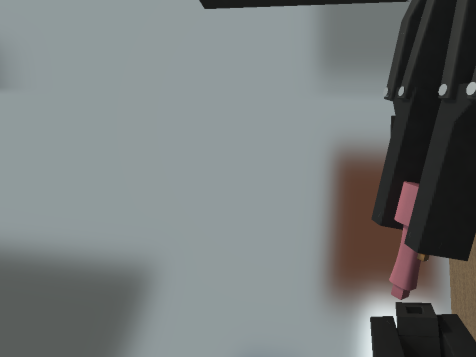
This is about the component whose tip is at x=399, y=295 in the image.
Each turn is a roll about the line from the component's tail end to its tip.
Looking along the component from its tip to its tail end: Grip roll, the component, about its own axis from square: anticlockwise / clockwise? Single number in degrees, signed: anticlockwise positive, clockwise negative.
-32

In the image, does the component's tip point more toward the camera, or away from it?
Away

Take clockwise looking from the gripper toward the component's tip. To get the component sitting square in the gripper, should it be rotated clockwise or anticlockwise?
Clockwise
